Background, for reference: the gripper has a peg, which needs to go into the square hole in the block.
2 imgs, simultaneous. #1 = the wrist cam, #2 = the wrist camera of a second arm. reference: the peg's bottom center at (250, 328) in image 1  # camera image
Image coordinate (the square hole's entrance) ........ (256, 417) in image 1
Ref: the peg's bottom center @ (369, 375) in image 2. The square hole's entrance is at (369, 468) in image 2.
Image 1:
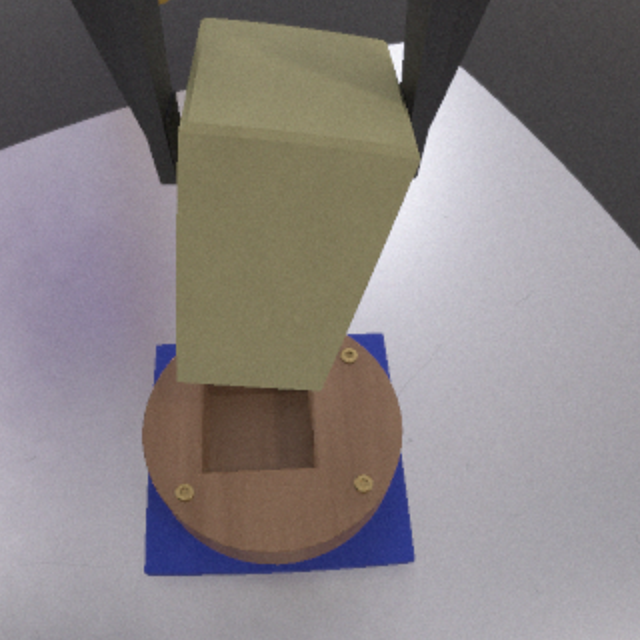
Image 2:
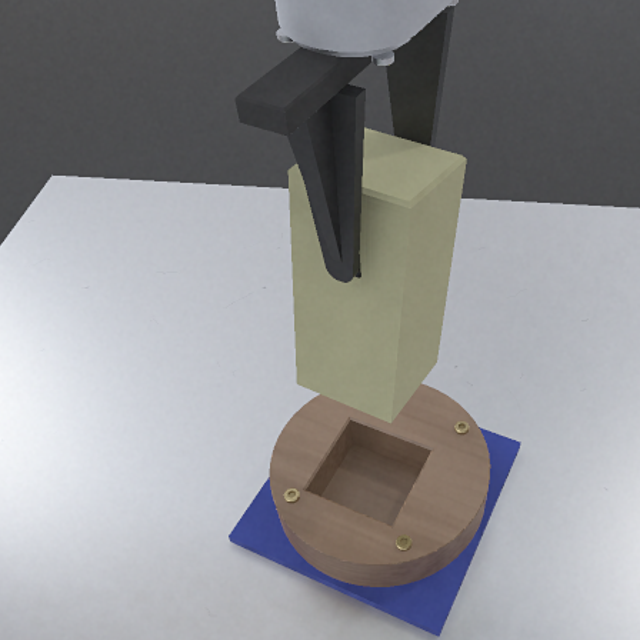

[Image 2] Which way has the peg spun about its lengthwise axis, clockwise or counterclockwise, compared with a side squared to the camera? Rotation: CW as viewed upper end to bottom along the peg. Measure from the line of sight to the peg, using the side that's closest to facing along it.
Clockwise
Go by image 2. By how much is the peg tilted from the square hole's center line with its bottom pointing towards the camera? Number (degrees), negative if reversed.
8
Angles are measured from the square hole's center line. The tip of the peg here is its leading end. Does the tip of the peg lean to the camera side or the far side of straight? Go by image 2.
It leans to the camera side, by 8°.
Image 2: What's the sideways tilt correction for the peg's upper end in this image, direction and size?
Left, 6°
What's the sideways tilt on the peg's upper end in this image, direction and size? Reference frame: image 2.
Right, 6°
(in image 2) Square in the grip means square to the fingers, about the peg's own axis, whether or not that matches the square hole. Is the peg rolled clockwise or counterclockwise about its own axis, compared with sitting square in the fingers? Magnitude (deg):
0°
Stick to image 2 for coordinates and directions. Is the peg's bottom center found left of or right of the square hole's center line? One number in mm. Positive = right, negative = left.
2.8
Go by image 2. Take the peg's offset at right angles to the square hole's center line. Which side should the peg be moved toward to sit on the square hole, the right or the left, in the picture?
left
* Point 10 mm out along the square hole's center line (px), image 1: (255, 405)
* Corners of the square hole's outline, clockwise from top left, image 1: (203, 372), (308, 366), (316, 466), (201, 471)
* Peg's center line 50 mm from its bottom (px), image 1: (275, 198)
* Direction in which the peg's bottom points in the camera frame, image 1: [-0.14, 0.53, 0.84]
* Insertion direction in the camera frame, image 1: [0.03, 0.54, 0.84]
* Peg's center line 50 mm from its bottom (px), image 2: (375, 256)
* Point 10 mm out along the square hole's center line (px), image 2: (368, 456)
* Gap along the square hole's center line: 62.0 mm
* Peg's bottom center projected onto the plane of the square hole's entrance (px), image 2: (376, 466)
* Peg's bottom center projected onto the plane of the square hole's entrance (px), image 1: (263, 421)
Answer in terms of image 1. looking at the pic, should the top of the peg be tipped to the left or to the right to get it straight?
left
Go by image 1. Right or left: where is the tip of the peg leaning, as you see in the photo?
left
